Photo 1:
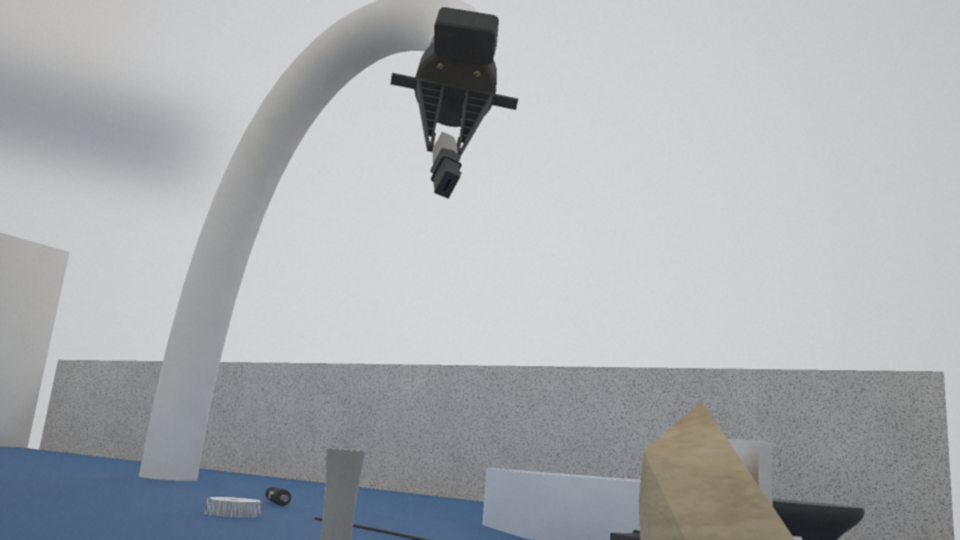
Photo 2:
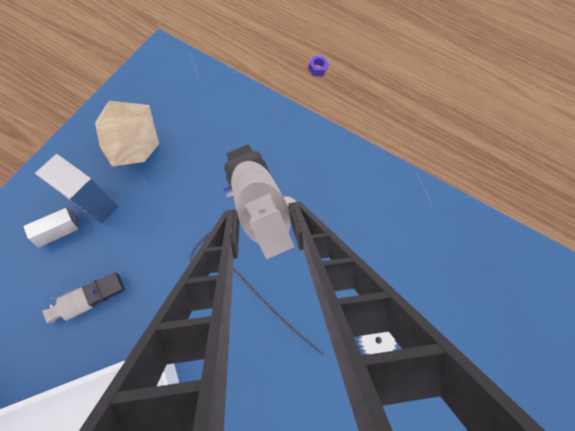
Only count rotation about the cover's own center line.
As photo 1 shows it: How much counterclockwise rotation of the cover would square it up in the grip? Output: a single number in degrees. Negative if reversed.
15.4
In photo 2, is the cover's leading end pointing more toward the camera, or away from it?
Away
